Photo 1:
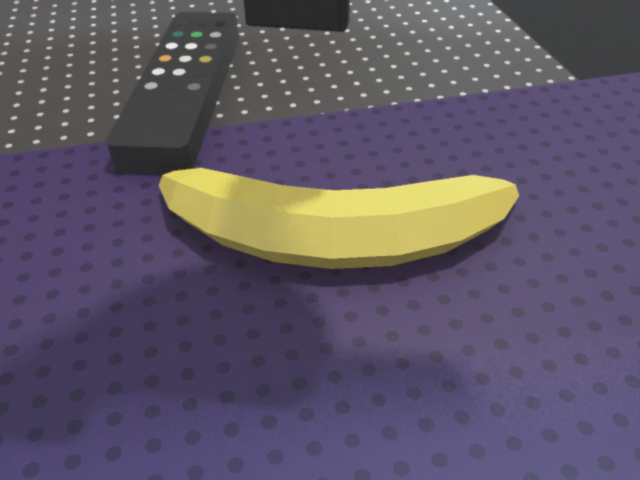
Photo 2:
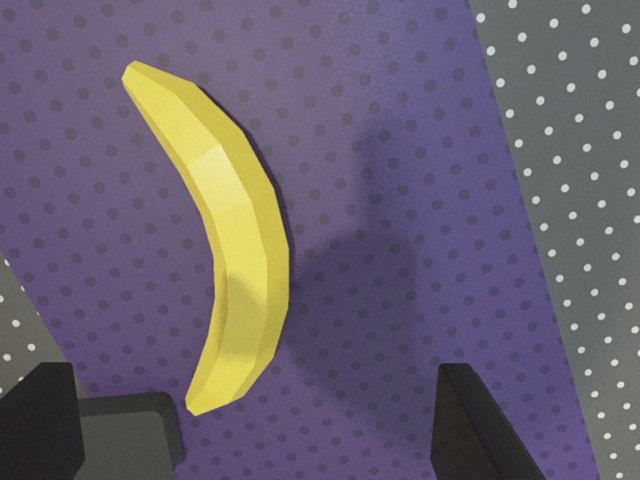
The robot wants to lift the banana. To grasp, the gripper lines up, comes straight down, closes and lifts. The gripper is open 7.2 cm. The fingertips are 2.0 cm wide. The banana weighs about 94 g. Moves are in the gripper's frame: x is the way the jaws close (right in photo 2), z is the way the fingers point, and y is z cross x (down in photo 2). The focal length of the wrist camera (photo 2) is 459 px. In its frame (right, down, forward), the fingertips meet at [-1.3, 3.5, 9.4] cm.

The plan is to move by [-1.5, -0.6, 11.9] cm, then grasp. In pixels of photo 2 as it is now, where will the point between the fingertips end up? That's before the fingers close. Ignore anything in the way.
[254, 237]

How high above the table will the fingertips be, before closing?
1.0 cm

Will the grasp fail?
No
